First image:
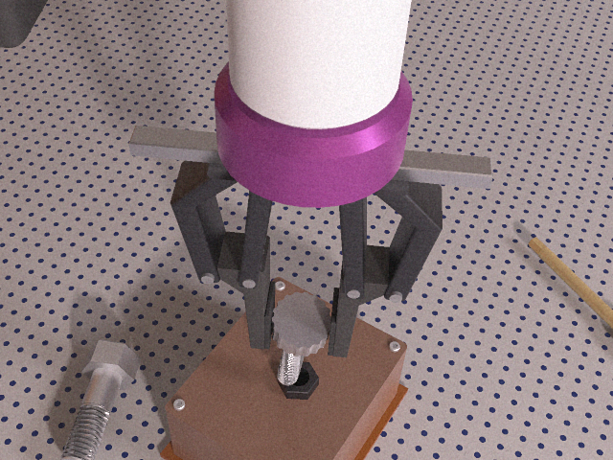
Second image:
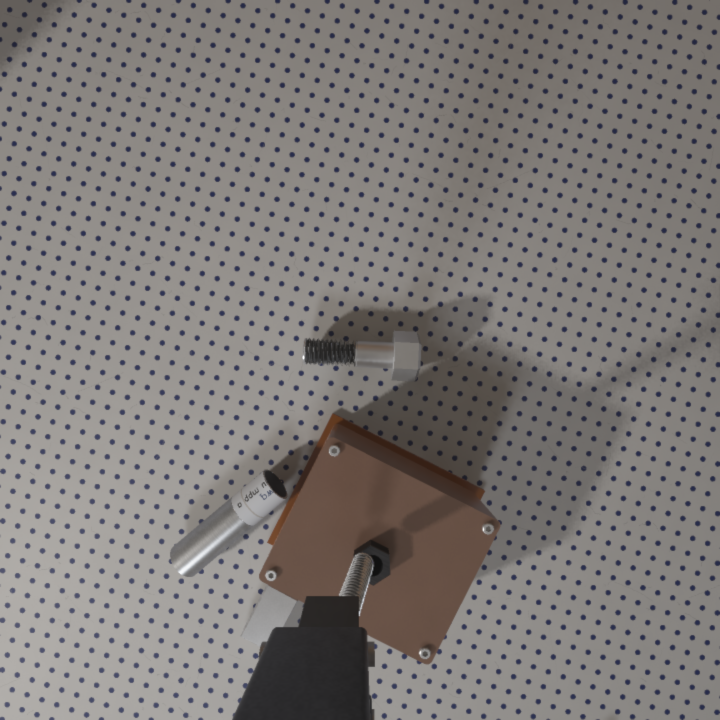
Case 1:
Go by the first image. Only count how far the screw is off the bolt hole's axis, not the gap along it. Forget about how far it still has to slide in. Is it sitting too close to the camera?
Yes
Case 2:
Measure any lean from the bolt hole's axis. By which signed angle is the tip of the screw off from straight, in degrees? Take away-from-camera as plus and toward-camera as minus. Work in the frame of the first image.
+12.2°
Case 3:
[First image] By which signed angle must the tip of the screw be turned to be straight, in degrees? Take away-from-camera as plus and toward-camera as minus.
-12.2°
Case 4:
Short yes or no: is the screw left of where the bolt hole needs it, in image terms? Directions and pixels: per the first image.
Yes
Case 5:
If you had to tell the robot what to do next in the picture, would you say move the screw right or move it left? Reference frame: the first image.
I'd say move it right.
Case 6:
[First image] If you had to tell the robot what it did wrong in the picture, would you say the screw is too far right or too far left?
I'd say it's too far left.
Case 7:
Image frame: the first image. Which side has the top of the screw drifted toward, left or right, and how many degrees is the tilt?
Right, 4.6°
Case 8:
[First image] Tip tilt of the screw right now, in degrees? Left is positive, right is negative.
+4.6°
